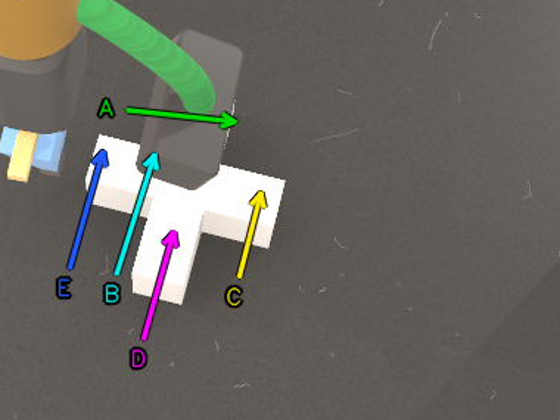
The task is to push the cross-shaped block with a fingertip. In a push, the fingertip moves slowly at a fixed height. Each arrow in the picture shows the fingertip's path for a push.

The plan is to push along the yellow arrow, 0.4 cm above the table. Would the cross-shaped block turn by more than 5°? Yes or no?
Yes
